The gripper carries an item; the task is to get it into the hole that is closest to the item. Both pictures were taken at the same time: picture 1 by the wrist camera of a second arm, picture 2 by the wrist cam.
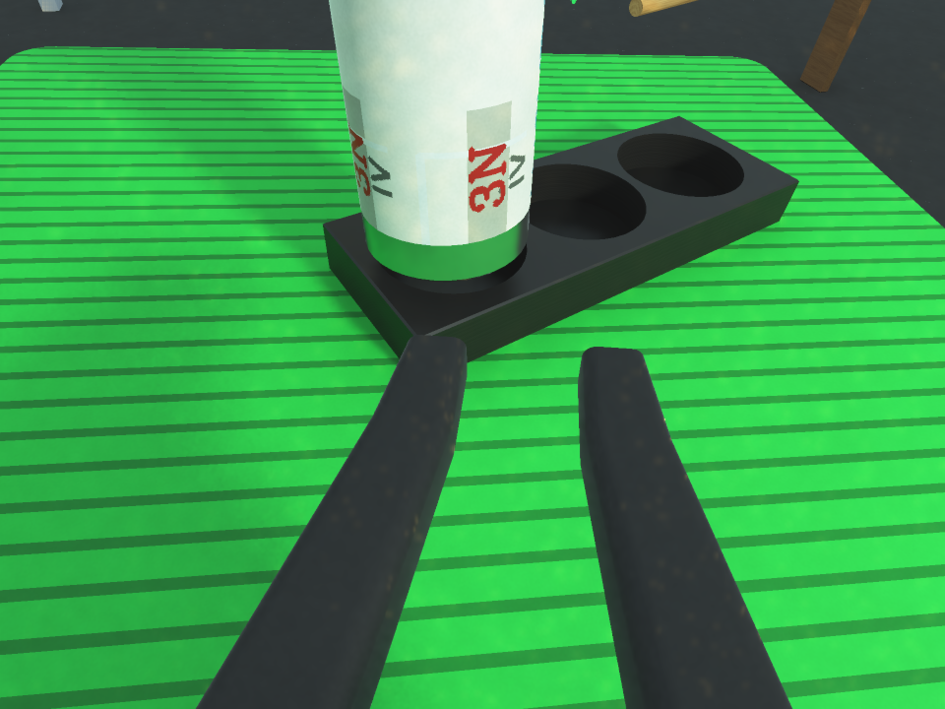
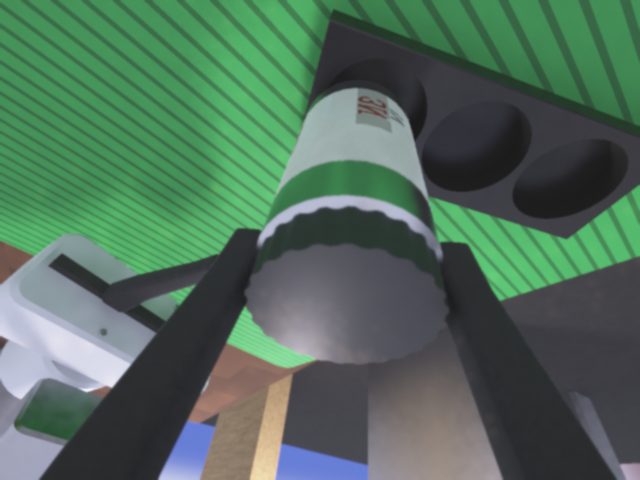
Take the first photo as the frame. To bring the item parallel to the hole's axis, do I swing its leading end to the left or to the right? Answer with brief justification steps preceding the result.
Leading end at (447, 237)
50 mm back along its center line: (440, 67)
If it were straight, that would be at (451, 71)
The difference has a component of 11.1 px to the left
At about 3.99 px/mm, that's 11.1 / 3.99 = 2.8 mm
Its rear end leans asin(2.8 / 50) = 3° that way, so its leading end points to the right
=> left
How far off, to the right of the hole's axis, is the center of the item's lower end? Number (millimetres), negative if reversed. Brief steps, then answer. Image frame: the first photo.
Leading end at (447, 237), hole at (450, 243)
Gap along the axis ≈ 8.9 mm
Pushed straight in, it lands at (446, 260)
Its miss has a component of 3.5 px to the left
Scale that way ≈ 3.06 px/mm
Offset = 3.5 / 3.06 = 1.1 mm
=> -1.1
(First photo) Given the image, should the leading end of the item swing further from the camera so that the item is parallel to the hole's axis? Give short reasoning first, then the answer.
If it were straight, the item would be seen about 54° from end-on
It's seen about 57° from end-on
Its rear end leans 57 - 54 = 3° further from the camera, so its leading end points nearer to the camera
=> yes
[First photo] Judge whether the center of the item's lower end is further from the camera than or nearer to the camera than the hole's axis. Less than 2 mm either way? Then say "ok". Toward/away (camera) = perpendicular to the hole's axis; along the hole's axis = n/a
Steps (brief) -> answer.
The first photo: leading end at (447, 237), hole at (450, 243)
The second photo: leading end at (355, 135), hole at (372, 117)
Let g be the gap along the axis, d the offset away from the first photo's camera, and s the offset to the right in the first photo
s ≈ -1.1 mm
In the first photo it looks 1.8 mm out along the axis: 0.81 g + 0.59 d = 1.8
In the second photo it looks -8.3 mm across the axis (right is positive): 0.84 d + 0.55 s = -8.3
Solving: g = 8.9 mm, d = -9.2 mm
=> nearer
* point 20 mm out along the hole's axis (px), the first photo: (452, 189)
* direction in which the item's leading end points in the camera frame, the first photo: [0.01, 0.72, 0.69]
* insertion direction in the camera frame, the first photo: [-0.05, 0.69, 0.72]
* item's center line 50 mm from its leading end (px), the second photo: (351, 193)
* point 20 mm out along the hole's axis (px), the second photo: (372, 137)
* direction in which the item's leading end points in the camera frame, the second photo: [0.11, -0.67, 0.73]
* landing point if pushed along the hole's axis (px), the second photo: (355, 126)
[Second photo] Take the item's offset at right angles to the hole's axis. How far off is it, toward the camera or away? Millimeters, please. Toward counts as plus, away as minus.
-4.5 mm
